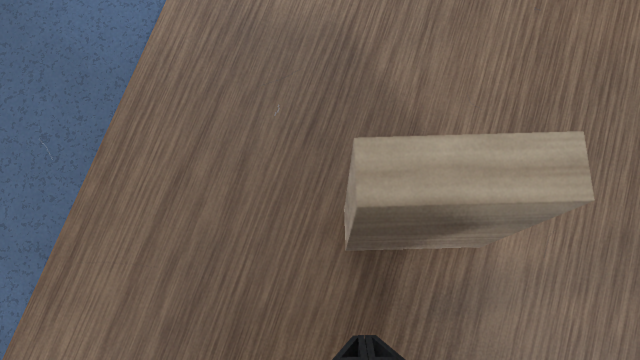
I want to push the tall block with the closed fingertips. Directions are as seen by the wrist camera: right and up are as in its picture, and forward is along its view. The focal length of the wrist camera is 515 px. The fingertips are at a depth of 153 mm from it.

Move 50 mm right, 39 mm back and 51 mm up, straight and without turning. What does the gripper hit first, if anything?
The tall block
